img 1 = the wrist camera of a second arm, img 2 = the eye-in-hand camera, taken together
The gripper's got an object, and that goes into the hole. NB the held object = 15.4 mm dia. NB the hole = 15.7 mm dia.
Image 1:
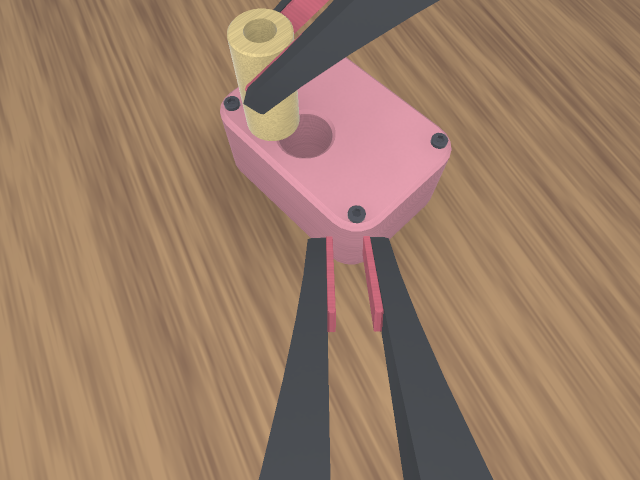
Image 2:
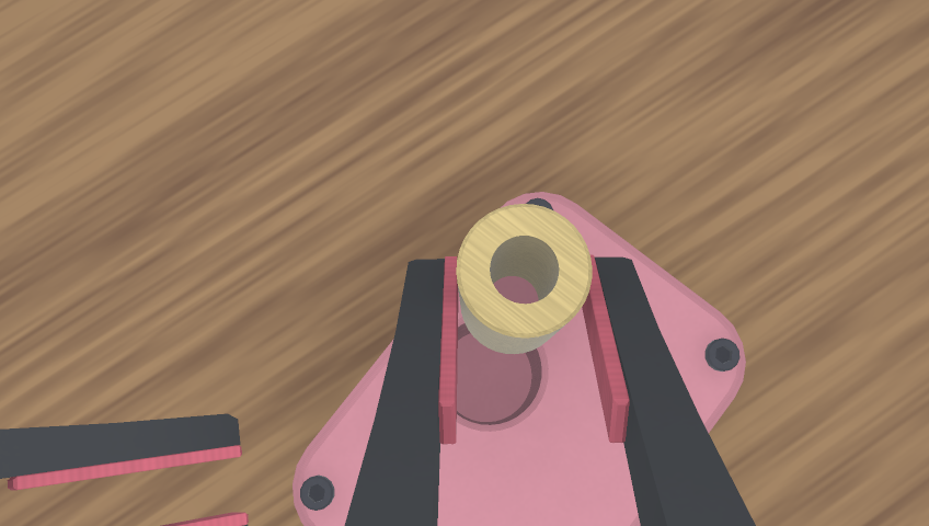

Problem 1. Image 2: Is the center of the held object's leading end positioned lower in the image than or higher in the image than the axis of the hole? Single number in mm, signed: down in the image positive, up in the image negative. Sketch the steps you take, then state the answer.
Tip at [512, 302], hole at [488, 370]
Gap along the axis ≈ 0.2 mm
Pushed straight in, it lands at [512, 302]
Its miss has a component of 68.3 px up in the image
Scale that way ≈ 6.81 px/mm
Offset = 68.3 / 6.81 = 10.0 mm
Answer: -10.0
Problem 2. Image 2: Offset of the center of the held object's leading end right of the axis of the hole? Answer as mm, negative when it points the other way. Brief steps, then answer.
Tip at [512, 302], hole at [488, 370]
Gap along the axis ≈ 0.2 mm
Pushed straight in, it lands at [512, 302]
Its miss has a component of 24.1 px right
Scale that way ≈ 6.8 px/mm
Offset = 24.1 / 6.8 = 3.5 mm
Answer: 3.5
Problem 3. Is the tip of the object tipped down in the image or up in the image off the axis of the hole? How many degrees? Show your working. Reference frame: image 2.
Tip at [512, 302]
30 mm back along its center line: [523, 270]
If it were straight, that would be at [523, 270]
The difference has a component of 0.0 px up in the image
At about 8.69 px/mm, that's 0.0 / 8.69 = 0.0 mm
Its top leans asin(0.0 / 30) = 0° that way
Answer: 0 degrees
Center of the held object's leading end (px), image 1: [273, 119]
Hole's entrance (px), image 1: [305, 133]
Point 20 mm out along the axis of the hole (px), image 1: [302, 82]
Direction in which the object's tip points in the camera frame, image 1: [0.00, 0.41, 0.91]
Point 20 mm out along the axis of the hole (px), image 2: [491, 363]
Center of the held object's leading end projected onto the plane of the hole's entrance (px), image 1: [273, 119]
